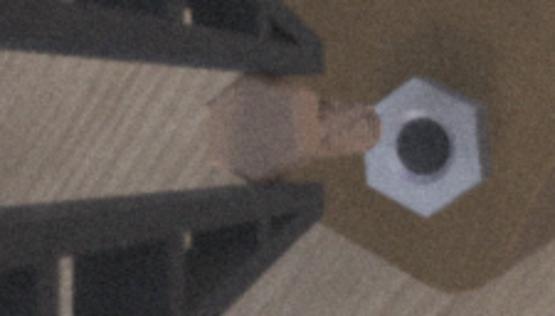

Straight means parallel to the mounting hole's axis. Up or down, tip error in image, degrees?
Down 4°
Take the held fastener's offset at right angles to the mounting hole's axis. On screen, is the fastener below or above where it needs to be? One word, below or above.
above
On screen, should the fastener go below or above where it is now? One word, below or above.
below
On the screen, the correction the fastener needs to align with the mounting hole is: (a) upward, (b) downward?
(b) downward
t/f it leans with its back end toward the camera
true
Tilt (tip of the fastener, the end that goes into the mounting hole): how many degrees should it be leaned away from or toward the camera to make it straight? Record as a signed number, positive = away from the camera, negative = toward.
-7°
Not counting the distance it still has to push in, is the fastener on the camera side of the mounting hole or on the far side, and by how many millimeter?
On the far side, 3.8 mm.
